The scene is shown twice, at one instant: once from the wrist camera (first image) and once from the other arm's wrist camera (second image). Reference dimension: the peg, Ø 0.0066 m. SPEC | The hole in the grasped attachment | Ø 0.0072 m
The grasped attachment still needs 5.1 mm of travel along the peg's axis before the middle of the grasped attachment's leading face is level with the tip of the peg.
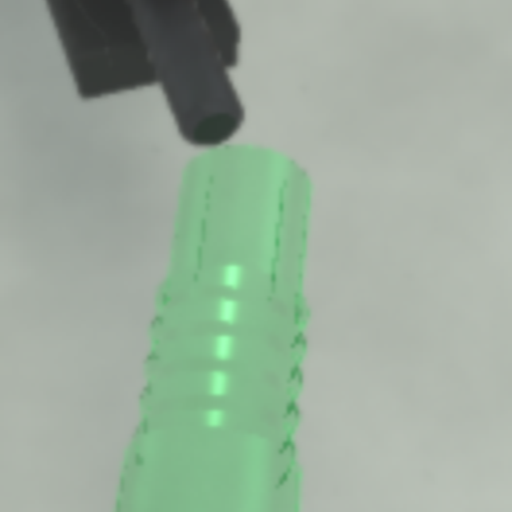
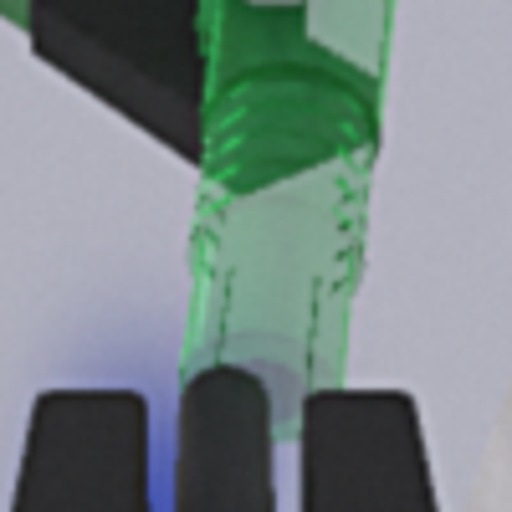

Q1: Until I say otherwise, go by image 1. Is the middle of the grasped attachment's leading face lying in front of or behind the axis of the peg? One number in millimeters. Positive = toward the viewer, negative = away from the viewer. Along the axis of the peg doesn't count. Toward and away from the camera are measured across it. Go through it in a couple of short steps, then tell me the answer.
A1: Image 1: leading end at x=247, y=182, peg at x=215, y=129
Image 2: leading end at x=260, y=392, peg at x=224, y=400
Let g be the gap along the axis, d the offset away from image 1's camera, and s the offset to the right in image 1
s ≈ 0.8 mm
In image 1 it looks 5.8 mm out along the axis: 0.75 g + 0.66 d = 5.8
In image 2 it looks 2.7 mm across the axis (right is positive): 0.96 d - 0.28 s = 2.7
Solving: g = 5.1 mm, d = 3.0 mm
Answer: -3.0
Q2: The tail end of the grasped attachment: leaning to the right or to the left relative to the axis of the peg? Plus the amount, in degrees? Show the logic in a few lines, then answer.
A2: Leading end at x=247, y=182
30 mm back along its center line: x=213, y=465
If it were straight, that would be at x=354, y=437
The difference has a component of 141.8 px to the left
At about 11.68 px/mm, that's 141.8 / 11.68 = 12.1 mm
Its tail end leans asin(12.1 / 30) = 24° that way, so its leading end points to the right
Answer: left, 24 degrees
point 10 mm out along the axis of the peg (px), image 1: x=247, y=205
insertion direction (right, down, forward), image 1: [-0.30, -0.85, 0.43]
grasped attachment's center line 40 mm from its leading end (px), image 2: x=299, y=63
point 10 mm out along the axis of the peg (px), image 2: x=224, y=346
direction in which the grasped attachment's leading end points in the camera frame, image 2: [-0.10, 0.76, -0.65]
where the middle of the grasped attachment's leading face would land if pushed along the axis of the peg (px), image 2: x=261, y=421
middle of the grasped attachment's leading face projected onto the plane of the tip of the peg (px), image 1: x=231, y=145
